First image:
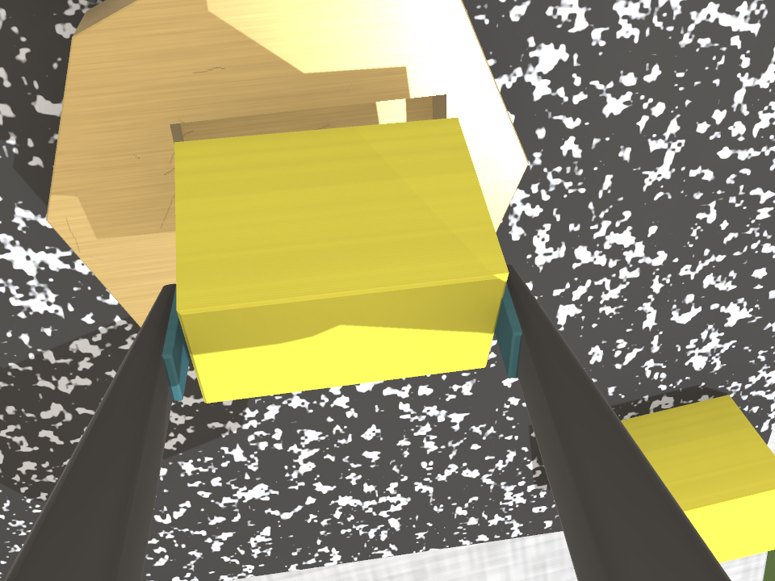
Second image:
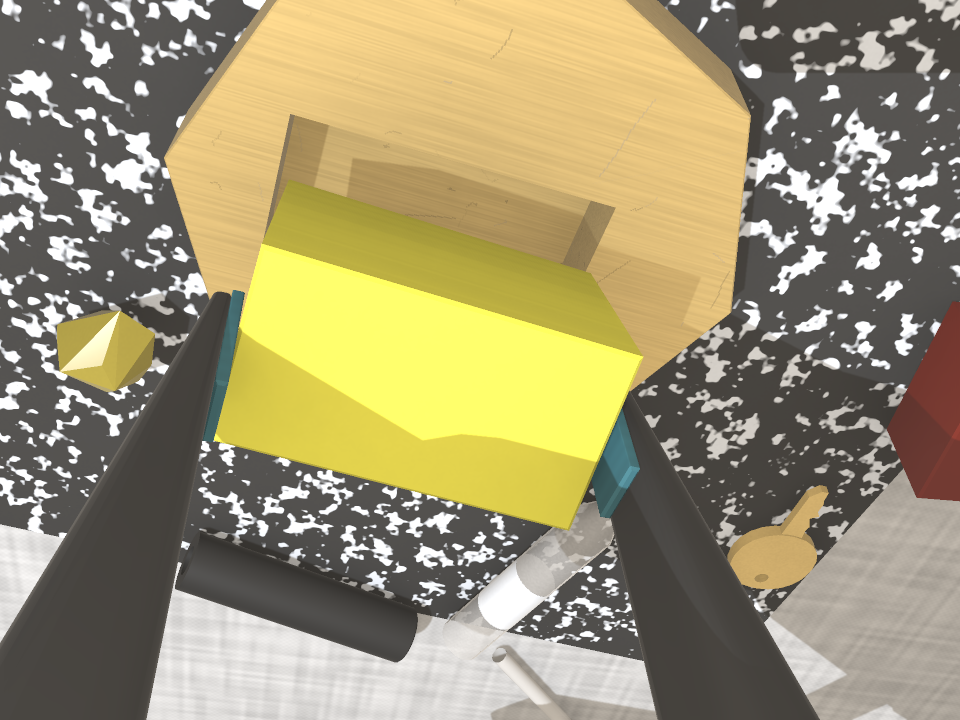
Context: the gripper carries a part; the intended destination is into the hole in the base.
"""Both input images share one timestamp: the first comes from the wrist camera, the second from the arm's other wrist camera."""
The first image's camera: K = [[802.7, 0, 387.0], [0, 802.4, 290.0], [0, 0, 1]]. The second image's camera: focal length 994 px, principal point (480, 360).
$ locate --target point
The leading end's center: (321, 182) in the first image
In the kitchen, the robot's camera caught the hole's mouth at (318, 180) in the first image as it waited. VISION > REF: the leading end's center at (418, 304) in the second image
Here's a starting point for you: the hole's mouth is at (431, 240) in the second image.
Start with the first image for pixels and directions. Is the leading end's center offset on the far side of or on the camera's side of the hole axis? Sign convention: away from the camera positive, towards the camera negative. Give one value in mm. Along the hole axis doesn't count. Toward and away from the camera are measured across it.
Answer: -6

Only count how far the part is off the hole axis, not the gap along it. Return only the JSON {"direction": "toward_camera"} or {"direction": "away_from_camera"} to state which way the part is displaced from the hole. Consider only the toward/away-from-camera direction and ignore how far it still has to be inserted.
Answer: {"direction": "toward_camera"}

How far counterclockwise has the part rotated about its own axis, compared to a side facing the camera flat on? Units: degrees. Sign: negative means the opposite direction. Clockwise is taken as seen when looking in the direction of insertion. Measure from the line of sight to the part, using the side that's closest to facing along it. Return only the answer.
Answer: -4.8

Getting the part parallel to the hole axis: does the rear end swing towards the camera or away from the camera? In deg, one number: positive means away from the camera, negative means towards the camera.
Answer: -18.5

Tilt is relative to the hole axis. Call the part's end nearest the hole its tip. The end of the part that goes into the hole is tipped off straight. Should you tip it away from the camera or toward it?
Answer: away

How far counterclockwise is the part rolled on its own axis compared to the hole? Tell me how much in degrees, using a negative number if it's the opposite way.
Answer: -1.9

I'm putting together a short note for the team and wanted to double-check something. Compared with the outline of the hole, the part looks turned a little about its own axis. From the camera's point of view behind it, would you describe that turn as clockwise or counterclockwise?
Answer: Clockwise
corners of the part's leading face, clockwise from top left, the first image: (178, 142), (454, 117), (441, 216), (201, 240)
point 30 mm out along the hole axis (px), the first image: (330, 243)
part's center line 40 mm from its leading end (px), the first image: (345, 326)
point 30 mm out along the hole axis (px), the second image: (423, 334)
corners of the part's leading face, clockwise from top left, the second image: (291, 182), (586, 274), (531, 413), (249, 335)
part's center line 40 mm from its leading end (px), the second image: (426, 388)
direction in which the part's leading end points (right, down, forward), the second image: [-0.09, -0.38, 0.92]
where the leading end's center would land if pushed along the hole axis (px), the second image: (422, 265)
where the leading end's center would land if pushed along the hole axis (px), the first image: (316, 157)

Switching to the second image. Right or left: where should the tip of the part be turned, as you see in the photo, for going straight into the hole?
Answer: right

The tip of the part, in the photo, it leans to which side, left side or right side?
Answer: left
